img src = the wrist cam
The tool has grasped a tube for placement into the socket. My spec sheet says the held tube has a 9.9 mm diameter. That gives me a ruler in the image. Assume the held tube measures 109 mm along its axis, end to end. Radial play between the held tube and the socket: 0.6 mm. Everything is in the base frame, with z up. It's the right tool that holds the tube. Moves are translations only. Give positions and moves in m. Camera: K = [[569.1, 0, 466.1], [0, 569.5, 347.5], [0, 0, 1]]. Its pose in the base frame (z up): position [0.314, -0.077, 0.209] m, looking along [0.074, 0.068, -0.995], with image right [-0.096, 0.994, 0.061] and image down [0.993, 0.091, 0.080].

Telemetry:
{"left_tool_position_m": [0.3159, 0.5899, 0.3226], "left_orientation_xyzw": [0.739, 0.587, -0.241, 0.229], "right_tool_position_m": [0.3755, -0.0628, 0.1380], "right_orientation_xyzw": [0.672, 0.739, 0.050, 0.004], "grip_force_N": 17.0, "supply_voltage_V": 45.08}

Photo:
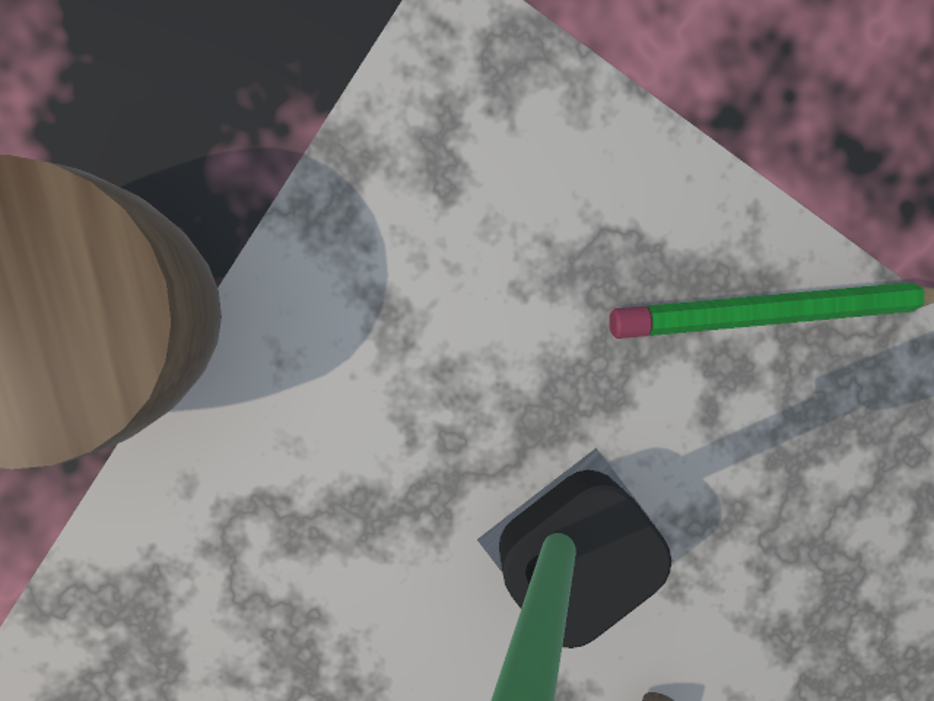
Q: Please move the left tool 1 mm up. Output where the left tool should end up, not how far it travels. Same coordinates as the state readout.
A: [0.3159, 0.5899, 0.3236]
